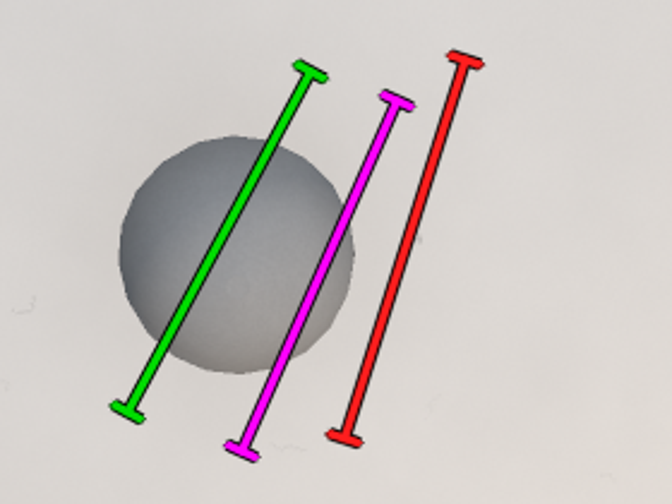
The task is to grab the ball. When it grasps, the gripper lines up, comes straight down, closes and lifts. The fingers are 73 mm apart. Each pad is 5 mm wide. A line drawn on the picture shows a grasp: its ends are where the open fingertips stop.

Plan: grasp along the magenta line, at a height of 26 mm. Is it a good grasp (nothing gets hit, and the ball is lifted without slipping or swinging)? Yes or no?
No
